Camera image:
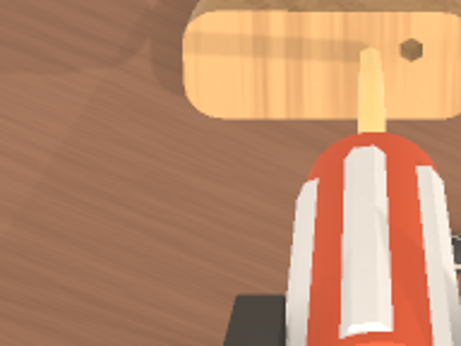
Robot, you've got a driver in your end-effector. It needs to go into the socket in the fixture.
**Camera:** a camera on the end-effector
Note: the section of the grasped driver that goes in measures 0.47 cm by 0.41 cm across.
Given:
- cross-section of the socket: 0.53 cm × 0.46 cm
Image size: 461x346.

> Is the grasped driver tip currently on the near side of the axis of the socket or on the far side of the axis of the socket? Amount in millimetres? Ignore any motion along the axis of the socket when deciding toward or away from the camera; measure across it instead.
far side, 0.5 mm

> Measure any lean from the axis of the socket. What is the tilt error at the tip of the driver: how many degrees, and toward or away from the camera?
4° away from the camera

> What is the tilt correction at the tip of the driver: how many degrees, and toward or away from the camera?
4° toward the camera

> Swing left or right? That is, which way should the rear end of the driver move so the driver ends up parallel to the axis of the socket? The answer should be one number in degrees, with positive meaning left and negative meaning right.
2

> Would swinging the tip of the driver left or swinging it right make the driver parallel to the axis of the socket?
right

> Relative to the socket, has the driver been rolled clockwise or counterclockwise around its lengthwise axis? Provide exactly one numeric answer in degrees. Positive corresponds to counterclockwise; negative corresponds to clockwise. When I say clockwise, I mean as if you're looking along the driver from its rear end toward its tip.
0

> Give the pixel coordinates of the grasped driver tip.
(370, 57)

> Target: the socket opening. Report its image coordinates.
(411, 49)

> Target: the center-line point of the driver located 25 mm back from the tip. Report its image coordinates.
(371, 110)

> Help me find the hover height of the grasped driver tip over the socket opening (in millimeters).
2.3 mm

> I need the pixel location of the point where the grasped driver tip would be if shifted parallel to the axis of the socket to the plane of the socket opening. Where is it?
(370, 52)
